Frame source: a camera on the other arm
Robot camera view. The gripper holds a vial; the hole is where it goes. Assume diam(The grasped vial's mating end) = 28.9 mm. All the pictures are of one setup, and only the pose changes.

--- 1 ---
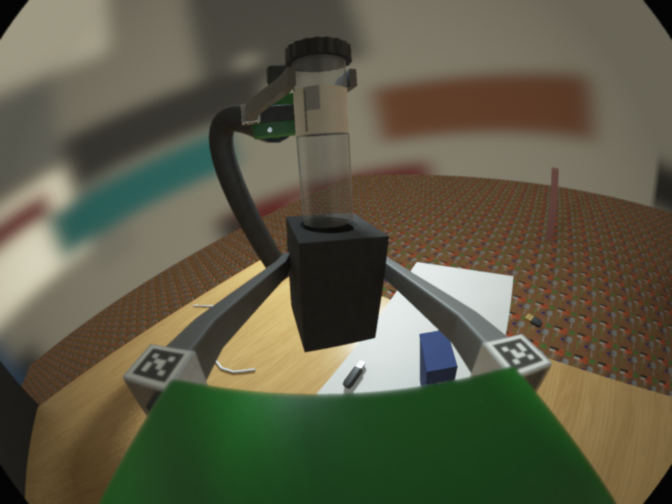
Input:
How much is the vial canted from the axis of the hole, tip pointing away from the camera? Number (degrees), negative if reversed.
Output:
2
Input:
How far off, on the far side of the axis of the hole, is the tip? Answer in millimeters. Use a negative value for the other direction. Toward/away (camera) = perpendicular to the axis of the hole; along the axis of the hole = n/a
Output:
-3
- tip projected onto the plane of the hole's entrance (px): (328, 225)

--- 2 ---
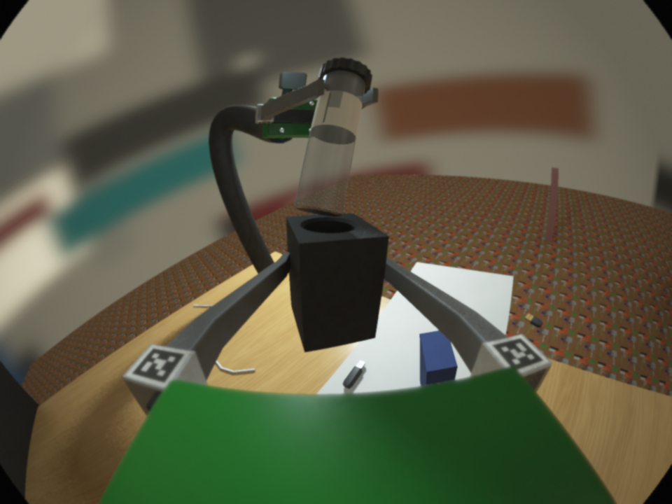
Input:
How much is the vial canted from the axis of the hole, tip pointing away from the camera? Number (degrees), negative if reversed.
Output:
-20
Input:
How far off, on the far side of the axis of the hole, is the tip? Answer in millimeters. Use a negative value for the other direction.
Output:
0
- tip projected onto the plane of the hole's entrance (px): (318, 224)

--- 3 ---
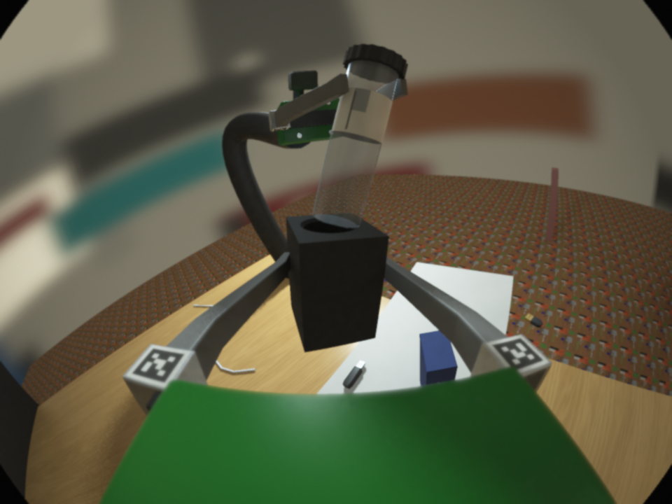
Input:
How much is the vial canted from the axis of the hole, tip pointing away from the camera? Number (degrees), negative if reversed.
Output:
-1
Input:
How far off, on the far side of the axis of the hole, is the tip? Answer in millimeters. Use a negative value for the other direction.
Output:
-2
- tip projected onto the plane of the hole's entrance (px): (335, 225)

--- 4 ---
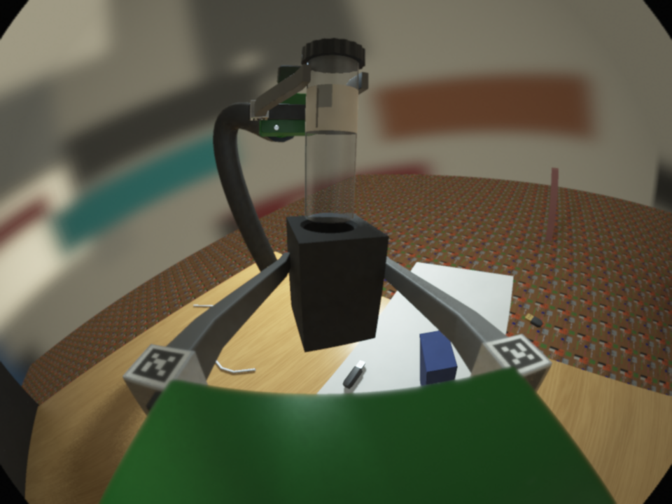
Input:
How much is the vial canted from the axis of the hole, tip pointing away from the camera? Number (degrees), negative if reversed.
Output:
0
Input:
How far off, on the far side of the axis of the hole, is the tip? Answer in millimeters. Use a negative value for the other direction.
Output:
0
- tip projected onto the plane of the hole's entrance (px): (329, 224)

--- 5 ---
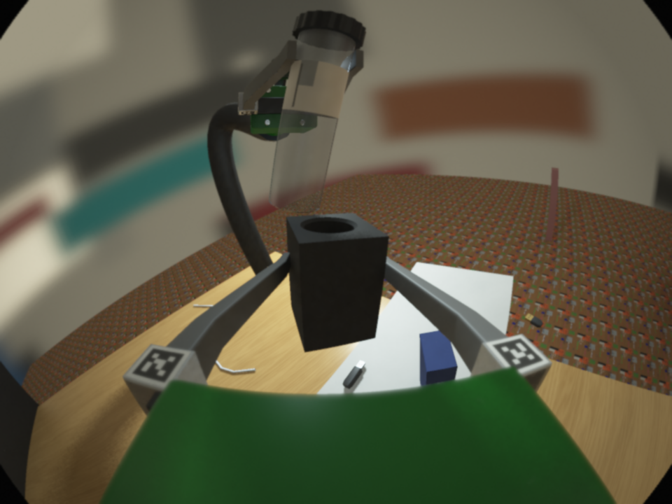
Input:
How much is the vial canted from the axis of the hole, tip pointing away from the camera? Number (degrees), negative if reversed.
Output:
7
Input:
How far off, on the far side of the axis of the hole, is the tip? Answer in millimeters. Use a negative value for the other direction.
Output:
-7
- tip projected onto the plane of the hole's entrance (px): (294, 228)

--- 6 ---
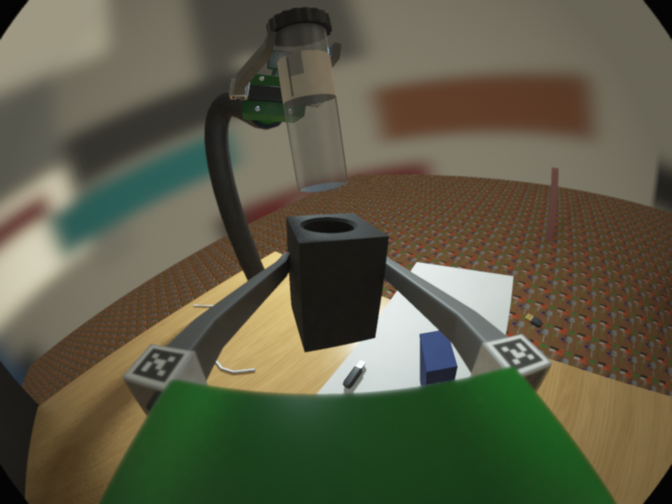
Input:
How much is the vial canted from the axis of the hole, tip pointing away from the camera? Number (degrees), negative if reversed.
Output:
2
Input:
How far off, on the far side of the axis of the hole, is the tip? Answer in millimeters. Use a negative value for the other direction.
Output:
-2
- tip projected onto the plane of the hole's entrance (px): (322, 225)

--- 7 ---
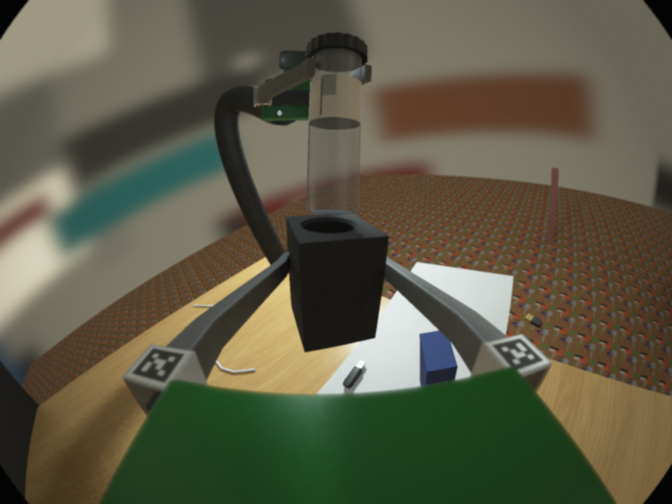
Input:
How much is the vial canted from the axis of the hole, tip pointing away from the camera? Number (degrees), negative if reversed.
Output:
-7
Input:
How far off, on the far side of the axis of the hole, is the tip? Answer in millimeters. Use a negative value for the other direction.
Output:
-7
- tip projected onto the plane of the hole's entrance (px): (332, 228)

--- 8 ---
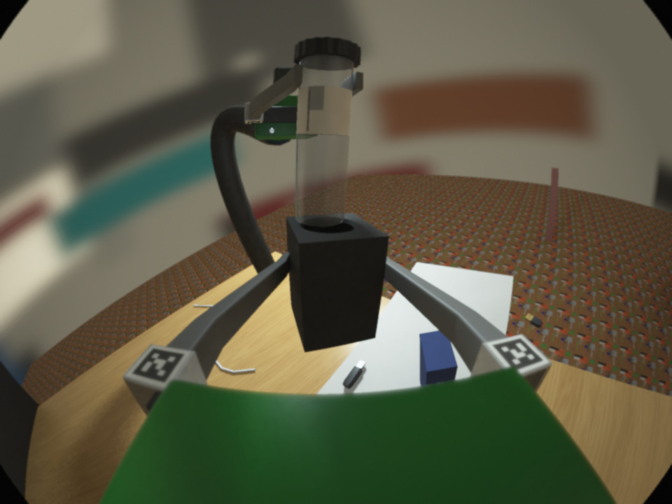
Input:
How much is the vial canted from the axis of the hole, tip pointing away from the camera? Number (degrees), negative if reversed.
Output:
4
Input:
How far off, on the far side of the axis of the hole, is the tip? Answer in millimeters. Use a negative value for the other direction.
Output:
1
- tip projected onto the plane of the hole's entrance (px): (319, 223)
